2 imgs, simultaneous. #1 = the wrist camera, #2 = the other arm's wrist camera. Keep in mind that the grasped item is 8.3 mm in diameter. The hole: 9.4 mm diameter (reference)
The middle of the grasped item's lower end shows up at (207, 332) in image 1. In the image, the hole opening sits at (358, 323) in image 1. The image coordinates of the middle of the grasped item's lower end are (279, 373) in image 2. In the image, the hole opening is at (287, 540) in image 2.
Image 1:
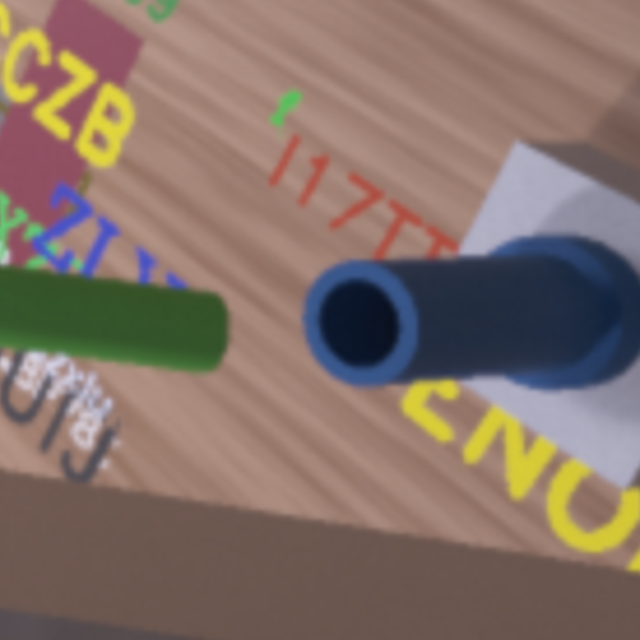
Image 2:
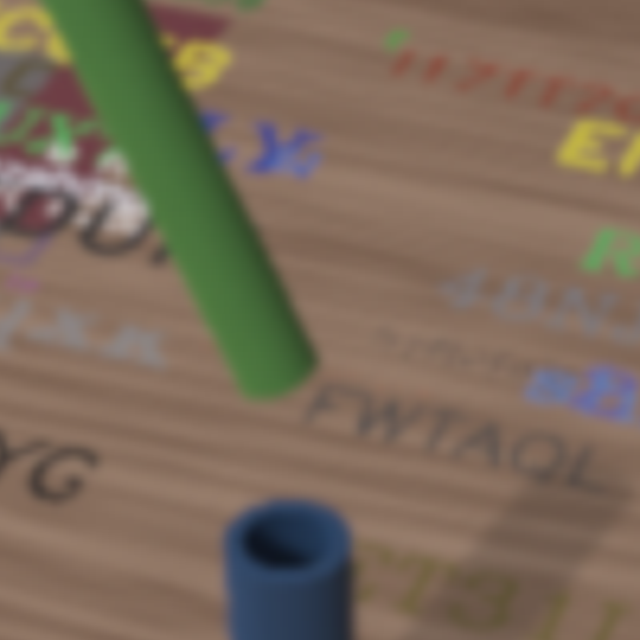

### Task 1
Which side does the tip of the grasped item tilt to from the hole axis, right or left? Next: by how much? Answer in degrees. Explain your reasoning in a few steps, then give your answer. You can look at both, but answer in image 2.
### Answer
Tip at (279, 373)
30 mm back along its center line: (148, 112)
If it were straight, that would be at (266, 105)
The difference has a component of 118.9 px left
At about 11.21 px/mm, that's 118.9 / 11.21 = 10.6 mm
Its tail end leans asin(10.6 / 30) = 21° that way, so its tip points right
So: Right, 21°
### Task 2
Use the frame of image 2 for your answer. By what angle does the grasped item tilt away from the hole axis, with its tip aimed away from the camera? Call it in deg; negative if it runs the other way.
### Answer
-6
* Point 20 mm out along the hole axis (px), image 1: (216, 332)
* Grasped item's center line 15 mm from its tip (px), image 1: (60, 313)
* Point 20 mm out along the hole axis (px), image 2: (280, 383)
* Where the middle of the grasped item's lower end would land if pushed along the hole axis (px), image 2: (287, 540)
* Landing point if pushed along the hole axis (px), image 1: (358, 323)
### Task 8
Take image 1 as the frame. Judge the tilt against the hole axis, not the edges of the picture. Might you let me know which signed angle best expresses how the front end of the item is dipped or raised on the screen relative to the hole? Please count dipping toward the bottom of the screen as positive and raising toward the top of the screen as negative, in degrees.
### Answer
+11°
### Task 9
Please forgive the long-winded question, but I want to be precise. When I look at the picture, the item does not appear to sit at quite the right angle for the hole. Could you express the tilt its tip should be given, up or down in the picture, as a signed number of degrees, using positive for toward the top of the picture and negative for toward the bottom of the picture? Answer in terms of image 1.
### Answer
+11°
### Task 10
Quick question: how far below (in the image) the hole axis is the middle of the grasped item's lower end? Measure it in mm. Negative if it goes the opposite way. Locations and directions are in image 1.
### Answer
0.0
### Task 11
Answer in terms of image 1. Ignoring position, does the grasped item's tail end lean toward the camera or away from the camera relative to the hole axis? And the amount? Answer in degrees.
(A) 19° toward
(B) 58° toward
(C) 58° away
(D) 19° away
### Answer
D
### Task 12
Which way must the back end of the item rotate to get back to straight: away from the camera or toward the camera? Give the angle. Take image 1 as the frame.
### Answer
Toward the camera, 19°
